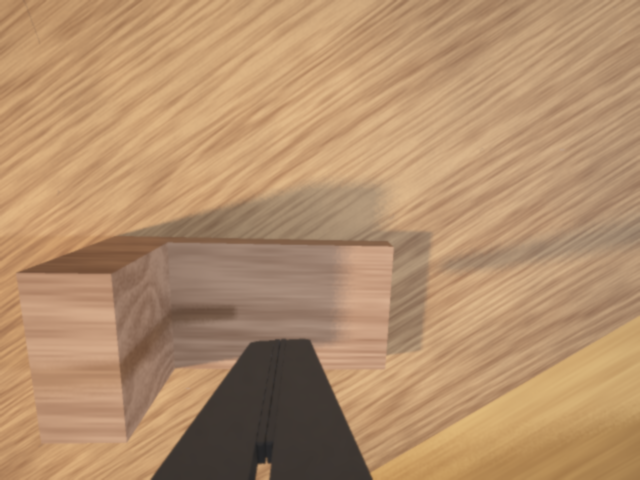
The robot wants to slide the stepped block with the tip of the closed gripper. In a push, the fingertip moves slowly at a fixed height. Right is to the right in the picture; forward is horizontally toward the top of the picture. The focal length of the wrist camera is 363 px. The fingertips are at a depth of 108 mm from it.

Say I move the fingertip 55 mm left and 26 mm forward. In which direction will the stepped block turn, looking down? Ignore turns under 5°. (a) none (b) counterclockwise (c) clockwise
b

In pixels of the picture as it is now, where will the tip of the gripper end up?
(80, 263)

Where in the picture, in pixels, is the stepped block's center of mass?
(195, 314)

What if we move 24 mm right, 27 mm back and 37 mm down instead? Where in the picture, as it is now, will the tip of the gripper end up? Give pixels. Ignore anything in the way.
(347, 362)

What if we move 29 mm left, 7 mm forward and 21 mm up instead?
(149, 364)

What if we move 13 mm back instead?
(283, 384)

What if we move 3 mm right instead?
(291, 345)

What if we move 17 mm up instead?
(276, 379)

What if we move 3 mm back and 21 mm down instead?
(285, 323)

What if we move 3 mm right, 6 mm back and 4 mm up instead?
(291, 372)
